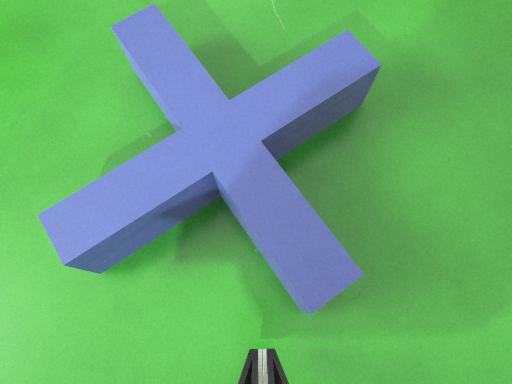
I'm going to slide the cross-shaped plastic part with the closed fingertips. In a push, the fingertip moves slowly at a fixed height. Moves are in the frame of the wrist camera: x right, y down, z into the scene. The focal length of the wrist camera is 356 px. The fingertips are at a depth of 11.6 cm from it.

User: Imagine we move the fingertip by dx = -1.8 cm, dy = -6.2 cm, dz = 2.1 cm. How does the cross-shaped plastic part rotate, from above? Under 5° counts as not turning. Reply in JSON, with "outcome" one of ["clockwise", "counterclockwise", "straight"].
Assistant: {"outcome": "straight"}
